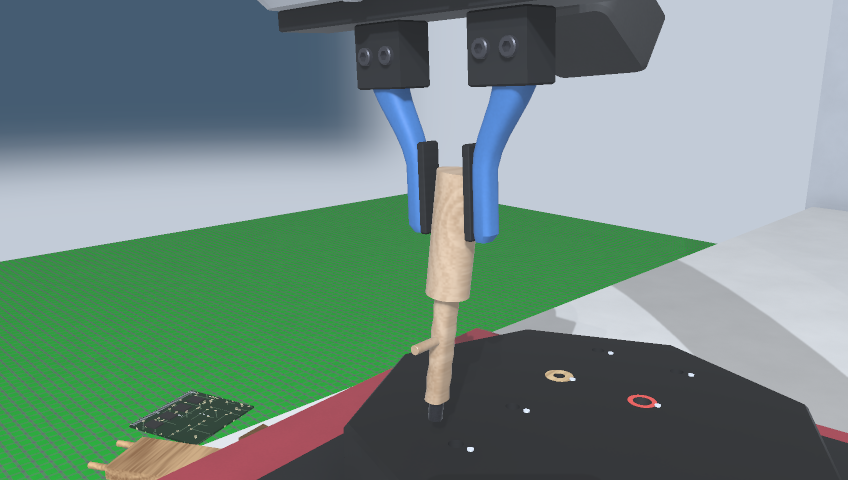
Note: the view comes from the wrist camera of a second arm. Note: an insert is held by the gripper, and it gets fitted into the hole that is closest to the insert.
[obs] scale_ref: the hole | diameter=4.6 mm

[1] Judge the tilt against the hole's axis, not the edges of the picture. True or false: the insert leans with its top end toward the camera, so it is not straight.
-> True
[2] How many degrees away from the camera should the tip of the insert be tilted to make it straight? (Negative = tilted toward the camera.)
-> -2°
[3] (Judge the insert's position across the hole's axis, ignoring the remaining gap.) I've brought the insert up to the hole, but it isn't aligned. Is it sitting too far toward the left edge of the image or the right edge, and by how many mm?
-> The left edge, 6.0 mm
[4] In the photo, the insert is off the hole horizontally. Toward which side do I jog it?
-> The right side
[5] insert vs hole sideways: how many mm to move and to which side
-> 6.0 mm, right
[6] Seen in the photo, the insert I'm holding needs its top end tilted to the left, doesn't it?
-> Yes
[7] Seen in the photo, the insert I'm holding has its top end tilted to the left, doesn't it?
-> No
